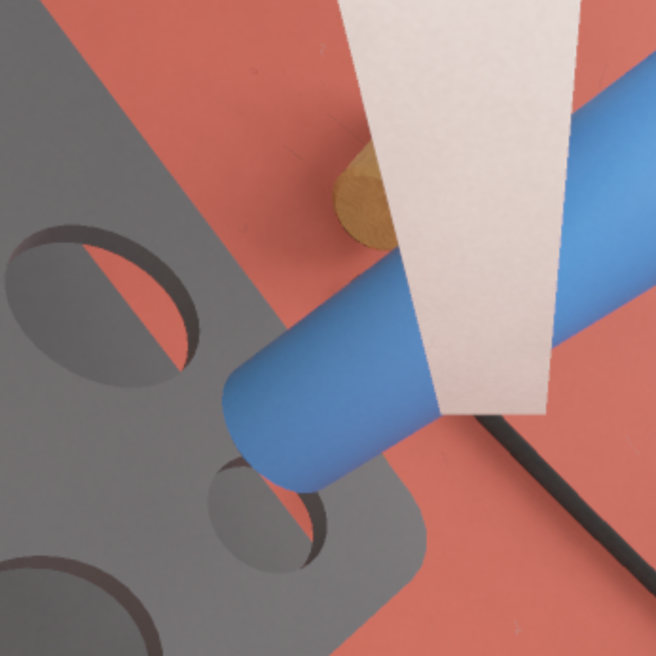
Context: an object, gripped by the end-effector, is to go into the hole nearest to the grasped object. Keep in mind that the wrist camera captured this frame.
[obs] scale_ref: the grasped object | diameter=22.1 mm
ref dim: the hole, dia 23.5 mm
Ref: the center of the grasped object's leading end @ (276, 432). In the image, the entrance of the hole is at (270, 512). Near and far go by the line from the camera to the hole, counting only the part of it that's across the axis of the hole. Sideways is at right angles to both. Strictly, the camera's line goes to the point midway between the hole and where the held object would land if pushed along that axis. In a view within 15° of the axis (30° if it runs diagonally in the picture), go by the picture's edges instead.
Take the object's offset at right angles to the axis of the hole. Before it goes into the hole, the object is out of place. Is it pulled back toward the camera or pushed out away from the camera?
Pulled back

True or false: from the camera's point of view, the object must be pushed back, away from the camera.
True

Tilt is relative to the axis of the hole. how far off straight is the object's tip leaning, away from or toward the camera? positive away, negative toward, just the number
-9.9°

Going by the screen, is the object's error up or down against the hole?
The error is up on the screen.

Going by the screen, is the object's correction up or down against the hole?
The correction is down on the screen.

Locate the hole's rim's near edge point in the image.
(228, 550)

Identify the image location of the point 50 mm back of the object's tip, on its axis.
(528, 260)

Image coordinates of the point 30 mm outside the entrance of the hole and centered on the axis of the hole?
(357, 442)

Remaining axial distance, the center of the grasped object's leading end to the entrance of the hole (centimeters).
2.8 cm

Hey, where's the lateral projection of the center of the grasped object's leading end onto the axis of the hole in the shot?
(351, 448)

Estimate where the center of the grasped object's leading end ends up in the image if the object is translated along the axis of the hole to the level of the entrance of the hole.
(199, 502)
